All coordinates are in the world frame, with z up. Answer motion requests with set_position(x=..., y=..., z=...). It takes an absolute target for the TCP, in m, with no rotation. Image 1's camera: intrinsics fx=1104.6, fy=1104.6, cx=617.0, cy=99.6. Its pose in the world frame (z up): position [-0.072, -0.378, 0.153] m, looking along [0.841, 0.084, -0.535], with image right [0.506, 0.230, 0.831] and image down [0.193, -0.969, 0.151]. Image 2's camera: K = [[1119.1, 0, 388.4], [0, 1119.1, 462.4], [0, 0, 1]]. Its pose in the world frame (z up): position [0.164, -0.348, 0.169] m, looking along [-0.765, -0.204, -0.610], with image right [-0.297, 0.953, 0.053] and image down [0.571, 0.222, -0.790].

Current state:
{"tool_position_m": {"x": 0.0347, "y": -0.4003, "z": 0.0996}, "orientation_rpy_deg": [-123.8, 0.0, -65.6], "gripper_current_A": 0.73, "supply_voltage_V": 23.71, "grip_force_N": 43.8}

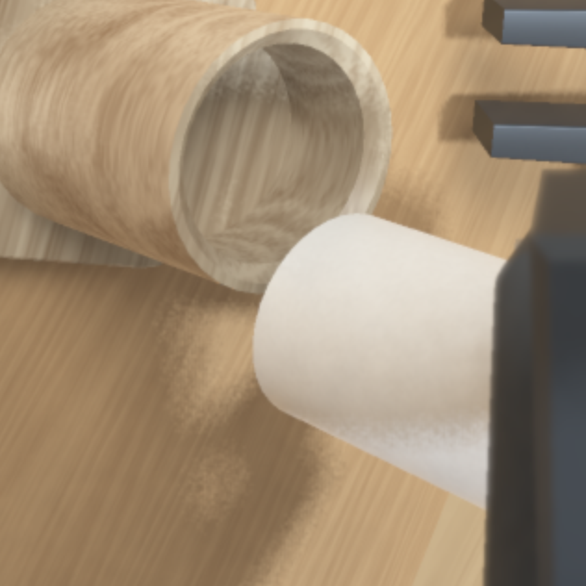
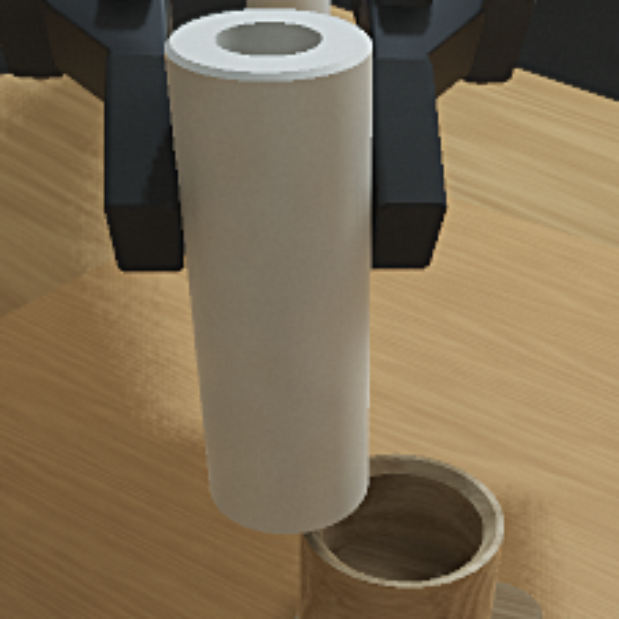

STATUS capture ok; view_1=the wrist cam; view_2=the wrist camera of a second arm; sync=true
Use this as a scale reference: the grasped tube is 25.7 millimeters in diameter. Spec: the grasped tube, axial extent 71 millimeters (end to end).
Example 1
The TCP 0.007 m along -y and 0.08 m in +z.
set_position(x=0.0347, y=-0.4073, z=0.1796)
